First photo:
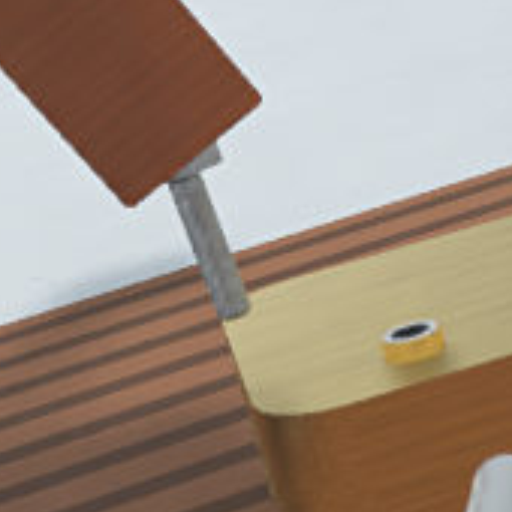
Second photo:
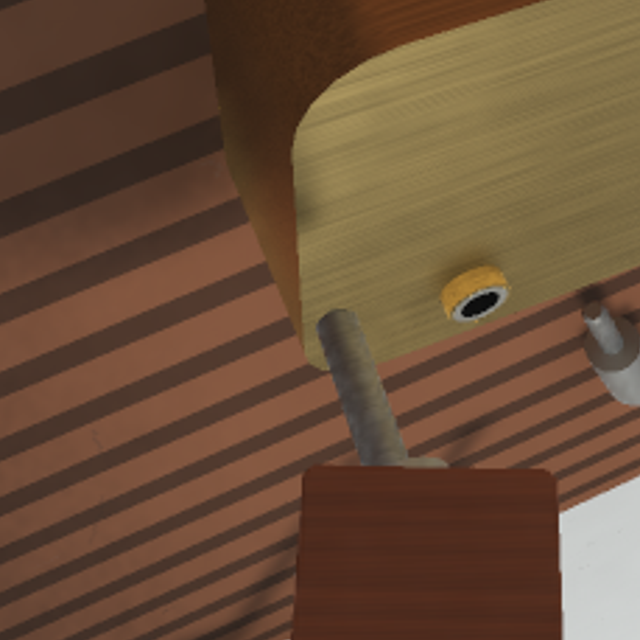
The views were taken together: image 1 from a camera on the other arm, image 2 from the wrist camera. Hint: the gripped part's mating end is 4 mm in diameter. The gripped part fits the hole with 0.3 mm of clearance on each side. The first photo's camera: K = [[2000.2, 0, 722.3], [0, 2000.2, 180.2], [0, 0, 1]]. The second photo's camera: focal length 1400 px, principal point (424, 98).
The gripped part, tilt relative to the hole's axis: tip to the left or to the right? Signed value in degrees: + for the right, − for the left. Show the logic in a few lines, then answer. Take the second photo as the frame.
Tip at (334, 317)
10 mm back along its center line: (367, 409)
If it were straight, that would be at (375, 412)
The difference has a component of 6.0 px to the left
At about 11.39 px/mm, that's 6.0 / 11.39 = 0.5 mm
Its back end leans asin(0.5 / 10) = 3° that way, so its tip points to the right
Answer: 3
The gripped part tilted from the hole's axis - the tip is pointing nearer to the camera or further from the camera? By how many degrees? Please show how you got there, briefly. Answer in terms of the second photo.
If it were straight, the gripped part would be seen about 65° from end-on
It's seen about 58° from end-on
Its back end leans 65 - 58 = 7° nearer to the camera, so its tip points further from the camera
Answer: Further, 7°
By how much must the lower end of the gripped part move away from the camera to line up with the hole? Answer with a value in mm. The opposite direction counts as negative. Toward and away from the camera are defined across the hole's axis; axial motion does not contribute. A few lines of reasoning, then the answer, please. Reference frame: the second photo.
The second photo: tip at (334, 317), hole at (480, 304)
The first photo: tip at (236, 316), hole at (410, 331)
Let g be the gap along the axis, d the offset away from the second photo's camera, and s the offset to the right in the second photo
s ≈ -13.5 mm
In the second photo it looks -5.0 mm out along the axis: 0.92 g + 0.4 d + 0.02 s = -5.0
In the first photo it looks 7.0 mm out along the axis: 0.96 g - 0.28 d + 0.1 s = 7.0
Solving: g = 3.1 mm, d = -19.1 mm
Answer: 19.1
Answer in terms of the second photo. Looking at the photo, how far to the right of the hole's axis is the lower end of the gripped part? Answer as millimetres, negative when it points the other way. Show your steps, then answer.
Tip at (334, 317), hole at (480, 304)
Gap along the axis ≈ 3.1 mm
Pushed straight in, it lands at (322, 290)
Its miss has a component of 135.9 px to the left
Scale that way ≈ 10.05 px/mm
Offset = 135.9 / 10.05 = 13.5 mm
Answer: -13.5
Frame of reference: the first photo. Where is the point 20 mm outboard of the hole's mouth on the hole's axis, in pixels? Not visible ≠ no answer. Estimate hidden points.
(366, 165)
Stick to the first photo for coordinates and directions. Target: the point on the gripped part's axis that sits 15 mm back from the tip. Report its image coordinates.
(191, 198)
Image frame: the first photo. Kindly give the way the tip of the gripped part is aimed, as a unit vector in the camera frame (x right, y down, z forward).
[0.31, 0.93, 0.18]
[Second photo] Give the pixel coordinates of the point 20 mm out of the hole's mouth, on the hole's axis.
(565, 473)
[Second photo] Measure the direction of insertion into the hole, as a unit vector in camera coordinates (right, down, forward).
[-0.40, -0.75, 0.53]
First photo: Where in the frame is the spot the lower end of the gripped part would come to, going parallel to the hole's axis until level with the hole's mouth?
(243, 341)
